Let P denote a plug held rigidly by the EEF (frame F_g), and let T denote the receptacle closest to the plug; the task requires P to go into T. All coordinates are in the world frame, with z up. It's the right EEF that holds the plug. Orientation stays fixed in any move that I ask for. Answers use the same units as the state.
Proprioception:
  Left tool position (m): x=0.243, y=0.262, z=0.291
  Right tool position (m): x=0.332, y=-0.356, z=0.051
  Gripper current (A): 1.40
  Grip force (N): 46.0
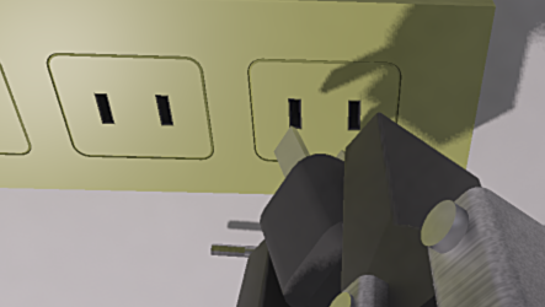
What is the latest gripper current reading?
1.40 A
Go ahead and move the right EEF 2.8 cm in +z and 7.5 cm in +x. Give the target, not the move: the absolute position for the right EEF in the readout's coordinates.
x=0.407, y=-0.356, z=0.079
